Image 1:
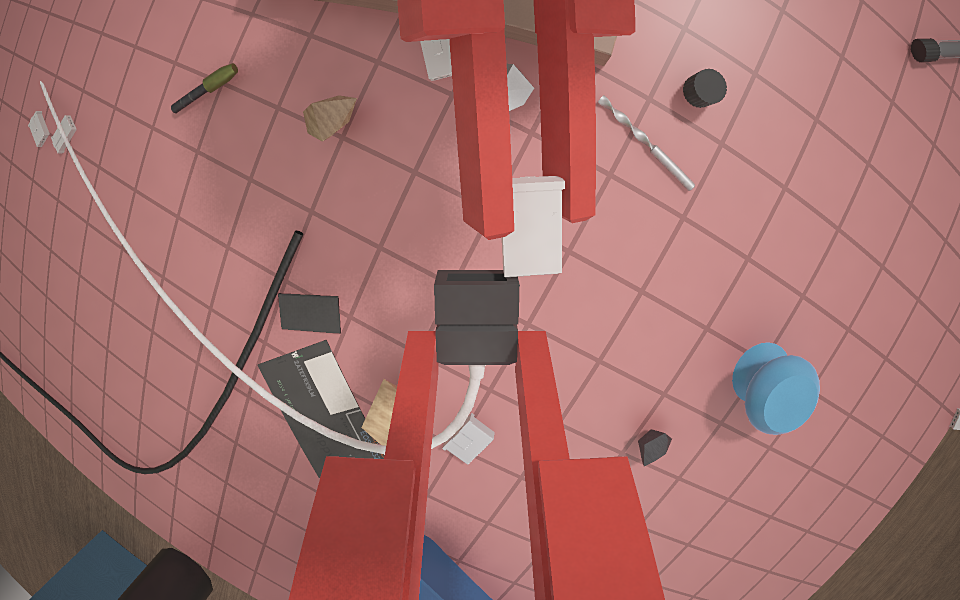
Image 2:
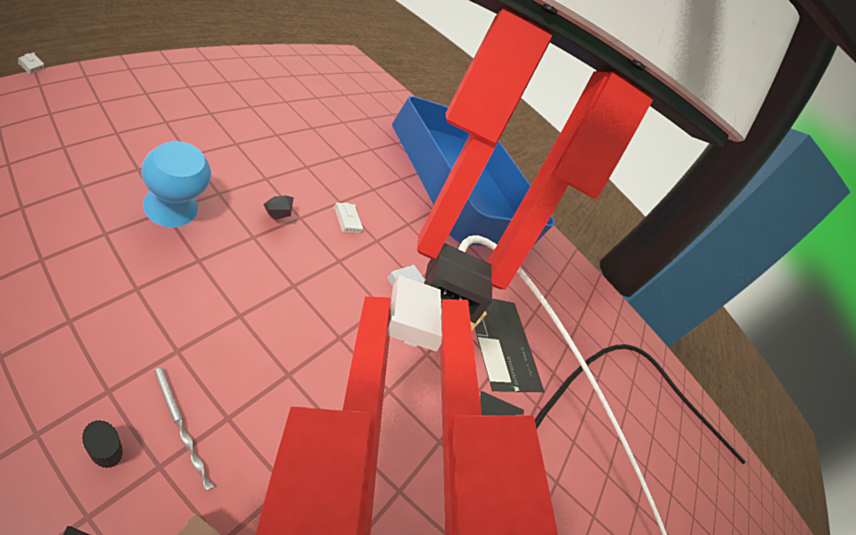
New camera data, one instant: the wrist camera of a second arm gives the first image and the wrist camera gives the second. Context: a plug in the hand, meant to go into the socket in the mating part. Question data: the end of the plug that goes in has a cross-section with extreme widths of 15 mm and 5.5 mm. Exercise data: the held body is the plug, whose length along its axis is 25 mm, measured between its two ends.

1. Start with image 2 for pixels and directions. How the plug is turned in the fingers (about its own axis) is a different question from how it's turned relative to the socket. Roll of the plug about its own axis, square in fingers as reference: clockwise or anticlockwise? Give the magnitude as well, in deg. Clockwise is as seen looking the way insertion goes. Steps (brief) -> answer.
Across its tip, its midline runs from (395, 280) to (437, 295)
Square in the fingers, that would run from (394, 287) to (438, 289)
So it's rolled about 21° clockwise
So: clockwise, 21 degrees
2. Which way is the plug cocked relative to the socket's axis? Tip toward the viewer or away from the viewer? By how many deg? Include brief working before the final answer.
Tip at (416, 288)
20 mm back along its center line: (415, 325)
If it were straight, that would be at (408, 329)
The difference has a component of 4.1 px toward the viewer
At about 2.38 px/mm, that's 4.1 / 2.38 = 1.7 mm
Its tail end leans asin(1.7 / 20) = 5° that way, so its tip points away from the viewer
So: away, 5 degrees
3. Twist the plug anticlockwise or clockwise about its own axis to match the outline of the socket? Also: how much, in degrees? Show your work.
Across its tip, its midline runs from (395, 280) to (437, 295)
Matched to the socket, that would run from (396, 280) to (436, 295)
So it's rolled about 2° anticlockwise
So: clockwise, 2 degrees
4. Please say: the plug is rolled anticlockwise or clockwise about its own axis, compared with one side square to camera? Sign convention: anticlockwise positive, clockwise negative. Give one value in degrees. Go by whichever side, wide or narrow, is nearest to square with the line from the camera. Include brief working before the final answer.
Across its tip, its midline runs from (395, 280) to (437, 295)
Square to the camera, that would run from (394, 287) to (438, 289)
So it's rolled about 21° clockwise
So: -21
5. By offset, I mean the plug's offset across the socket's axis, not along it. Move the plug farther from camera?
Yes
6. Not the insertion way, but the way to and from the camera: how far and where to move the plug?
4.3 mm farther from the camera
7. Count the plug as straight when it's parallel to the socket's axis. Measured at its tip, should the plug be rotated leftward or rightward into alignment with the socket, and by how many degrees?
Rightward, 6°
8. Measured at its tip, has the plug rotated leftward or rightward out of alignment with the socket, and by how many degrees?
Leftward, 6°
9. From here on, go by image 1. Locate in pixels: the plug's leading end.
(532, 271)
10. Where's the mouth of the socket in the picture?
(476, 277)
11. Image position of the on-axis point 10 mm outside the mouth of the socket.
(476, 240)
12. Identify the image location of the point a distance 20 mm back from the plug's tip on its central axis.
(530, 198)
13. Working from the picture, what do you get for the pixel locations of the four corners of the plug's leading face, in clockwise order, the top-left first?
(503, 269), (557, 265), (561, 273), (504, 278)
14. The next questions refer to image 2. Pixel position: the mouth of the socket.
(456, 301)
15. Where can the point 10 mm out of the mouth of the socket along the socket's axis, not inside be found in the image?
(454, 320)
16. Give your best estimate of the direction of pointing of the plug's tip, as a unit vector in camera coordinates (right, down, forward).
[0.01, -0.50, 0.87]
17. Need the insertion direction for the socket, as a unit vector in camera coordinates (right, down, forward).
[0.11, -0.56, 0.82]
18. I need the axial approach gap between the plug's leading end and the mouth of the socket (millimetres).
1.3 mm
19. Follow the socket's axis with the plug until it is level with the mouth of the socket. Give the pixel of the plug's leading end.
(417, 285)
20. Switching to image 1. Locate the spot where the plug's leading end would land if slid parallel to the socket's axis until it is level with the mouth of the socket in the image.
(531, 276)
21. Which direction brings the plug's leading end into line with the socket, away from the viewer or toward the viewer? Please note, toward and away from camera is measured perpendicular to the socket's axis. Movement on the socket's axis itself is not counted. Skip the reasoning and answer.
toward
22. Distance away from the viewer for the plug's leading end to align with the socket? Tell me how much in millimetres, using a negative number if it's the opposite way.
-1.4
